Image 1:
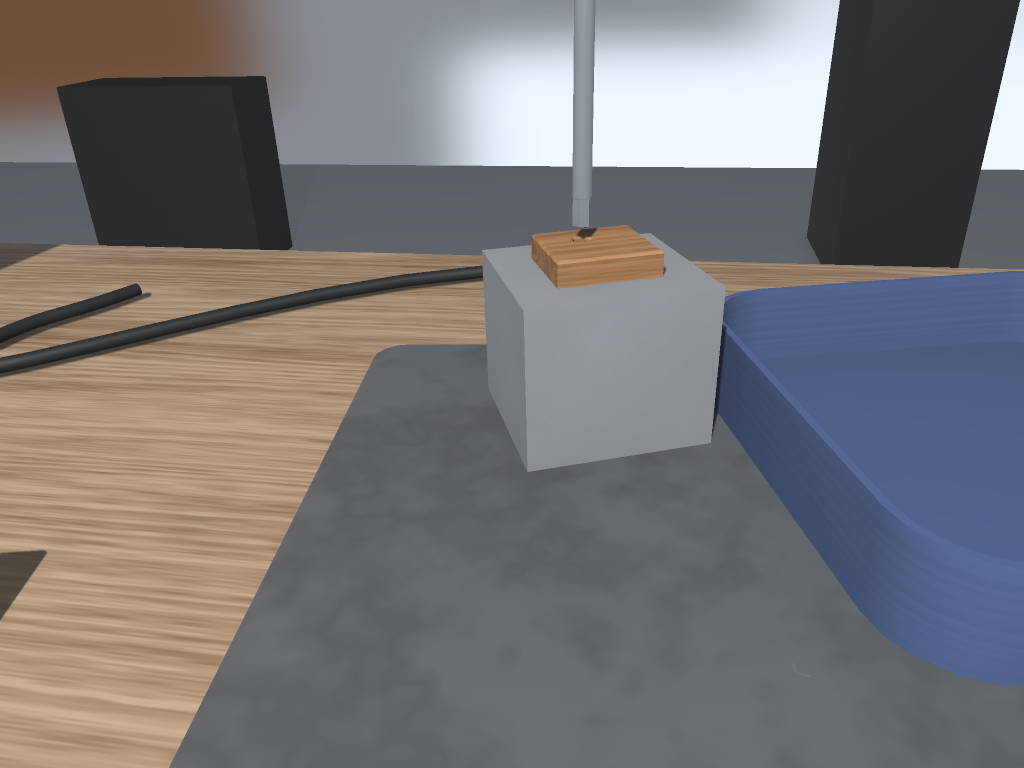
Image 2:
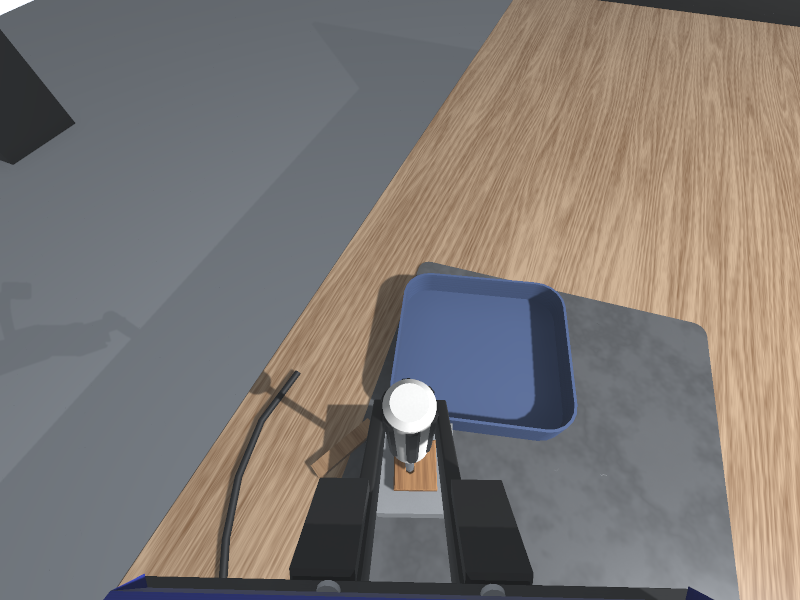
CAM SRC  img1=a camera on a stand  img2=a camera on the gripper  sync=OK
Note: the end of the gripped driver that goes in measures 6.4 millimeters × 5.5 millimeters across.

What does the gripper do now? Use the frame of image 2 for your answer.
It's lined up and straight, so guide it straight in.
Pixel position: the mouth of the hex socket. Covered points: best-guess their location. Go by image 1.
(581, 239)
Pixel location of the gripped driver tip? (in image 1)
(581, 226)
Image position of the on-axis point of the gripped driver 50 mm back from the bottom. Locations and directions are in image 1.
(583, 66)
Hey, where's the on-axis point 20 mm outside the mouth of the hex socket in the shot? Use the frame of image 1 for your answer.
(581, 179)
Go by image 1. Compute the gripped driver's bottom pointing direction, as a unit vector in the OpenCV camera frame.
[0.02, 0.89, 0.45]
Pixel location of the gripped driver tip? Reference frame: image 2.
(409, 467)
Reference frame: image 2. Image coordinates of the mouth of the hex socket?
(409, 468)
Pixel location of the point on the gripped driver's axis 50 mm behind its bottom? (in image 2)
(409, 454)
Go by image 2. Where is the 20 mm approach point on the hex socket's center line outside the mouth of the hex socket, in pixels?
(409, 464)
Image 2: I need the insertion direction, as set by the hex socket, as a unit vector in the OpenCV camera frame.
[0.03, 0.53, 0.85]
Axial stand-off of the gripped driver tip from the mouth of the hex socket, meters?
0.0045 m
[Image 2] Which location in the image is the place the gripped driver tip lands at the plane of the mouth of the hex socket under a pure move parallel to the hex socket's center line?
(409, 468)
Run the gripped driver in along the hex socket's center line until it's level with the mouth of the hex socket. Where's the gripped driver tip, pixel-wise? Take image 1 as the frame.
(581, 239)
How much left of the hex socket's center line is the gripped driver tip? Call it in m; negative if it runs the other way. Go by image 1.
-0.0001
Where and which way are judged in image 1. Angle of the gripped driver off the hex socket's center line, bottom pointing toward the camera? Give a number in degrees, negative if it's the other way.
0
